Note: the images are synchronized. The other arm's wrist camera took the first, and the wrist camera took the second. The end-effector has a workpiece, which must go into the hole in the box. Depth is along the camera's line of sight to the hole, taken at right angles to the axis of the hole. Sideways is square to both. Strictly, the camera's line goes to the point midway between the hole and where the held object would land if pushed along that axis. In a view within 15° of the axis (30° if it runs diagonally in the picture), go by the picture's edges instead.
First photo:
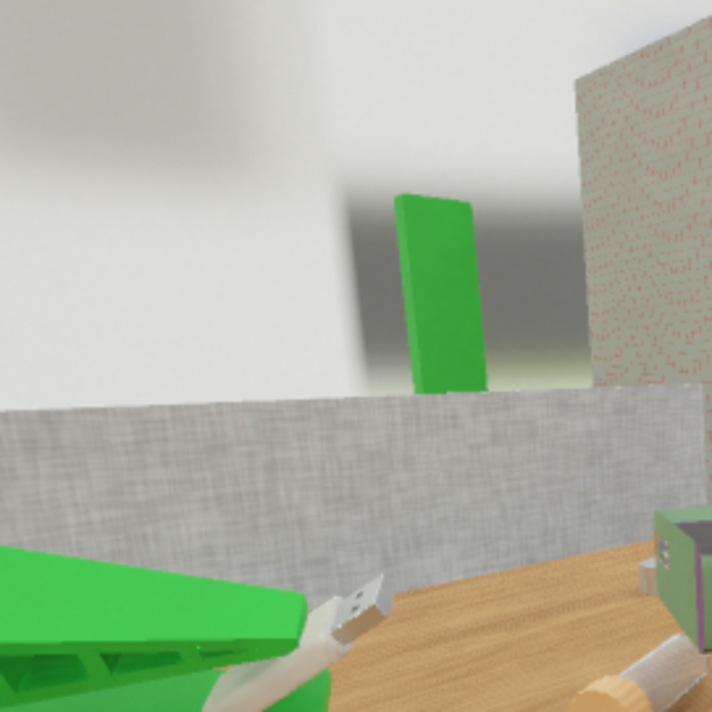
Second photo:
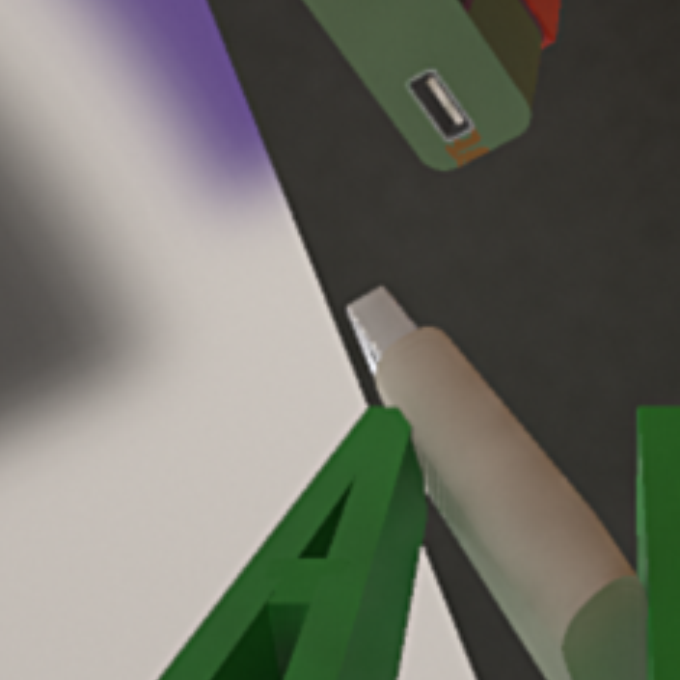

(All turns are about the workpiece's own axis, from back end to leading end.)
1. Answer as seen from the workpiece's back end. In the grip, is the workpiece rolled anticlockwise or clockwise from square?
anticlockwise
